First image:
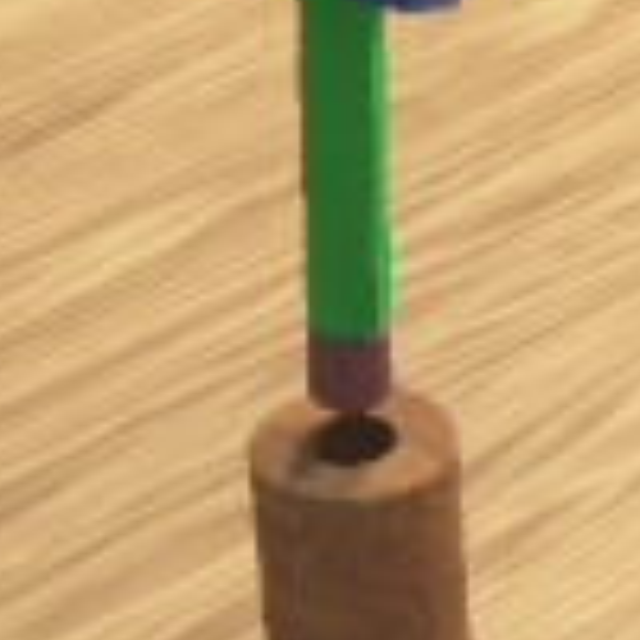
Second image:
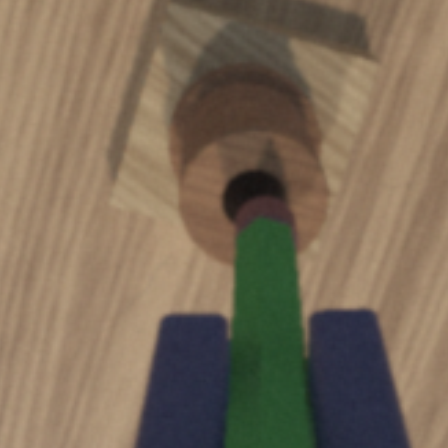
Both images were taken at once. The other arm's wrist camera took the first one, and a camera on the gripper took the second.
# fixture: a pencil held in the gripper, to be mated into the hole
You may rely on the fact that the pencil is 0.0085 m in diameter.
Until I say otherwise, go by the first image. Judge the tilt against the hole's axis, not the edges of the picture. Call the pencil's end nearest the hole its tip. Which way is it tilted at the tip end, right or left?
left
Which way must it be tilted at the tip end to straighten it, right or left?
right
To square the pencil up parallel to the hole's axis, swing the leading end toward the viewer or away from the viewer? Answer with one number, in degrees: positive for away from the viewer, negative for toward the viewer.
-1
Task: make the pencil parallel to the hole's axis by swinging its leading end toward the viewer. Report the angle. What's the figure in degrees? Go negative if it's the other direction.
1
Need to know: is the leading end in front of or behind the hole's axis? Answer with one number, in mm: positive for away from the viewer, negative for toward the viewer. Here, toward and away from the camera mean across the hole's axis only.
2.8
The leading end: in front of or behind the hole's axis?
behind
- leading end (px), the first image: (350, 396)
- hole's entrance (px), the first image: (352, 439)
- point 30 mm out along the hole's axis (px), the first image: (332, 186)
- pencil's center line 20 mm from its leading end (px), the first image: (346, 230)
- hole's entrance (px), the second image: (254, 200)
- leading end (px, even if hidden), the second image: (265, 223)
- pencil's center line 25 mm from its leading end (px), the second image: (267, 287)
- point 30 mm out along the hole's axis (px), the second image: (265, 272)
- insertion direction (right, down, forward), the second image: [-0.04, -0.06, 1.00]
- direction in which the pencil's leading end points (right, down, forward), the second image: [0.01, -0.07, 1.00]
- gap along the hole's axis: 3.4 mm
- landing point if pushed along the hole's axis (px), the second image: (264, 216)
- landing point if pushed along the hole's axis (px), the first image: (352, 424)
